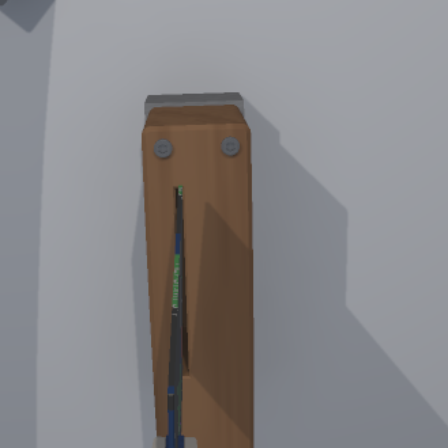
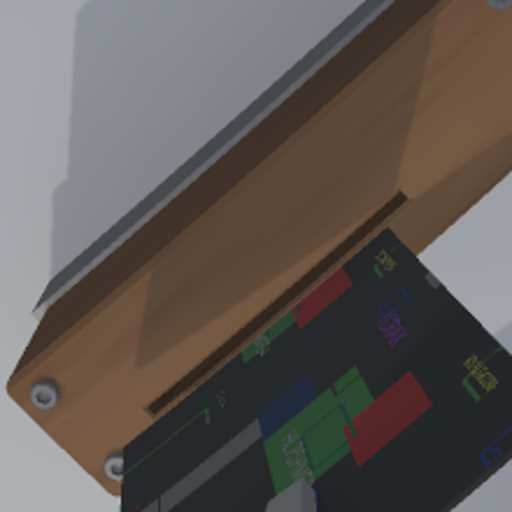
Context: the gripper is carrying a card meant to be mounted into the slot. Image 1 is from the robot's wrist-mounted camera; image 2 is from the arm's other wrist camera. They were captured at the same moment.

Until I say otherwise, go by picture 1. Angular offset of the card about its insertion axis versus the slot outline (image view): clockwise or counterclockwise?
clockwise
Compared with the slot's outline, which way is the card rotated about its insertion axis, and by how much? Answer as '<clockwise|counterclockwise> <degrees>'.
clockwise 2
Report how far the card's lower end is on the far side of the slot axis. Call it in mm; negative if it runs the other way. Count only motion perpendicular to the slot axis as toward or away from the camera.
-4.2
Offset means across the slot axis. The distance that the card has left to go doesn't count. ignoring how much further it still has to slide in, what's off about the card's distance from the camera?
it's too close
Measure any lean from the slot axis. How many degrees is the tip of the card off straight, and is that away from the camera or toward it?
6°, toward the camera
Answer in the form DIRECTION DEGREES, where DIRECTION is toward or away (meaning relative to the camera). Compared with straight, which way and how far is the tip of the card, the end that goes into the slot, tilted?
toward 6
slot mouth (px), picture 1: [182, 287]
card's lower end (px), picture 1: [180, 282]
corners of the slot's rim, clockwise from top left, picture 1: [175, 191], [182, 190], [189, 375], [182, 375]
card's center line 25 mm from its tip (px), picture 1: [179, 332]
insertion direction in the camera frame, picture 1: [0.00, -0.06, 1.00]
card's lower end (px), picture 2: [256, 341]
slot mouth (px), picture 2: [275, 308]
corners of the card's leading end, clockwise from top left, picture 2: [130, 441], [380, 232], [384, 236], [134, 445]
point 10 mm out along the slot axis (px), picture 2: [275, 329]
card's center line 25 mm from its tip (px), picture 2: [271, 392]
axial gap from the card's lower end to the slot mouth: 7.4 mm
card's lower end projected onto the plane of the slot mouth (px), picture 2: [256, 326]
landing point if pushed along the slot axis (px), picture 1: [180, 272]
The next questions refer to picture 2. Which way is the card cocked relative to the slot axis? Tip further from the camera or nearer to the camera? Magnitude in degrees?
4° further
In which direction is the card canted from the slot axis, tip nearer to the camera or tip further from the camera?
further
